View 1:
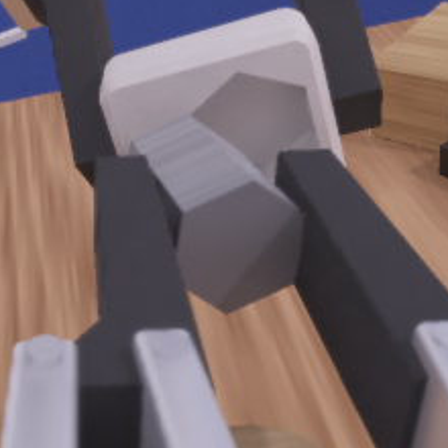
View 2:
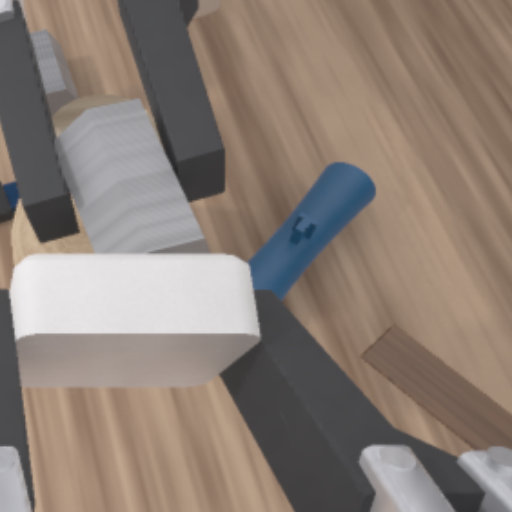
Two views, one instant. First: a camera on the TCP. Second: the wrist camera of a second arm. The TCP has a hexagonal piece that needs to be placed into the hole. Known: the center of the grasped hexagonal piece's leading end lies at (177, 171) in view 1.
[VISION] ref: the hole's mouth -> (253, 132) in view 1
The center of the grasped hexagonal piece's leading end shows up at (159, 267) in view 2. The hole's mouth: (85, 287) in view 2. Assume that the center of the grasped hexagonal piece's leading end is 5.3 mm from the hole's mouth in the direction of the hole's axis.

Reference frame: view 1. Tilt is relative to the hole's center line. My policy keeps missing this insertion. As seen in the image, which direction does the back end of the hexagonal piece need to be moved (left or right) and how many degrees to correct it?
Left, 17 degrees
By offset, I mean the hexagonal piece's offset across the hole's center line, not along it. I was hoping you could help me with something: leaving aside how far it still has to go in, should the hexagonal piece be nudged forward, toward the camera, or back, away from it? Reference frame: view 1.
forward
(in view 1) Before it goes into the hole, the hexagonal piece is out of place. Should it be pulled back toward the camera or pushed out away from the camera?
Pulled back
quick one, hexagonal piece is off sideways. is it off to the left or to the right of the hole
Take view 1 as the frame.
to the left
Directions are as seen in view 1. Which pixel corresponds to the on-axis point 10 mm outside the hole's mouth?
(258, 153)
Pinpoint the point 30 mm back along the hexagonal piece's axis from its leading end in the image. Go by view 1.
(228, 235)
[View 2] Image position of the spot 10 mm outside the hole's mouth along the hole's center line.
(82, 243)
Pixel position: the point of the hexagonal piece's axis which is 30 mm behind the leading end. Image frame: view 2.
(108, 151)
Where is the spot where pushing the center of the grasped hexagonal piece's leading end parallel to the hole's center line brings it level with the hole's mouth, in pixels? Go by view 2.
(162, 291)
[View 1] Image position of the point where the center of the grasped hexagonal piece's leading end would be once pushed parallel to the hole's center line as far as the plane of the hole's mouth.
(177, 159)
